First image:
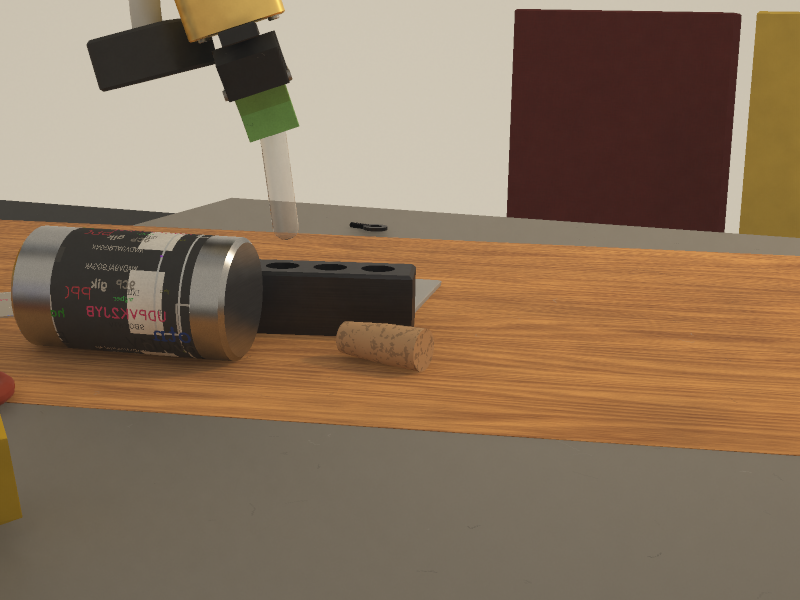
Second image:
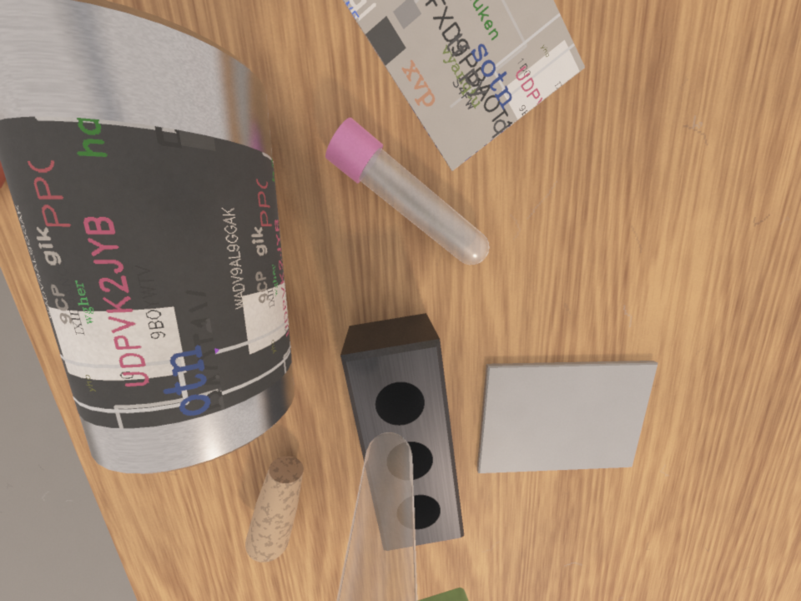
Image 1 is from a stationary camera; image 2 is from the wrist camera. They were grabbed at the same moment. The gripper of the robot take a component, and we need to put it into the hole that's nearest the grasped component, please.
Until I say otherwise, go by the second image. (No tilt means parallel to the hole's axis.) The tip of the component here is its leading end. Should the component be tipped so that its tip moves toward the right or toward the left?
Its tip should move toward the left.
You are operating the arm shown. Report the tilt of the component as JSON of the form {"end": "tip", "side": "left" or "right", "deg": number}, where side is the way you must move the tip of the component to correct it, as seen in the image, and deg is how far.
{"end": "tip", "side": "left", "deg": 4}
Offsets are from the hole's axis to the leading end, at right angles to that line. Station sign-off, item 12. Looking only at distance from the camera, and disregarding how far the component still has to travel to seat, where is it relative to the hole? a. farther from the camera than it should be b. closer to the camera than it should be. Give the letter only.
a
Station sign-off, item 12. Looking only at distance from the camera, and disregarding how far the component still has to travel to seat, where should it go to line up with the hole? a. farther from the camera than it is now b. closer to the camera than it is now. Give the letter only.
b
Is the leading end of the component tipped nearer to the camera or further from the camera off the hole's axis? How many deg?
Further, 7°
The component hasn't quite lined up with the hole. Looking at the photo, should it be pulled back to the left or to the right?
It should be pulled back to the right.
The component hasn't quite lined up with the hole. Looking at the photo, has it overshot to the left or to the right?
It has overshot to the left.
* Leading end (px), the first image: (287, 239)
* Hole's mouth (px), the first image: (282, 265)
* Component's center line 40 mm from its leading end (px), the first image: (275, 154)
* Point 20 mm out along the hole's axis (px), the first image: (282, 223)
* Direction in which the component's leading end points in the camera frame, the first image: [0.11, 0.96, 0.27]
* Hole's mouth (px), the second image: (400, 404)
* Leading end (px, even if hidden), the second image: (389, 443)
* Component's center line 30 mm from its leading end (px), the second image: (381, 548)
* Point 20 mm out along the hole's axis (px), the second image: (405, 450)
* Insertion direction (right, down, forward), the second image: [-0.06, -0.25, 0.97]
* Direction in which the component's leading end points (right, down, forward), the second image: [0.03, -0.14, 0.99]
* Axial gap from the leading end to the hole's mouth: 13.3 mm
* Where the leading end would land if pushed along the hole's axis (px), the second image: (388, 413)
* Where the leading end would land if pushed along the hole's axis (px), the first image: (287, 267)
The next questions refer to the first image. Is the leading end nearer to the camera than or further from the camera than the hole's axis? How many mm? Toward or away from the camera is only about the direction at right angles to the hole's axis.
Nearer, 4.6 mm
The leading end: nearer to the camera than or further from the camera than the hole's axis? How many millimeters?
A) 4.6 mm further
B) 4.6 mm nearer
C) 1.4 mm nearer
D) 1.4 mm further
B
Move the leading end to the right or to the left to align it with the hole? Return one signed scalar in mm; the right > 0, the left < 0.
-2.2
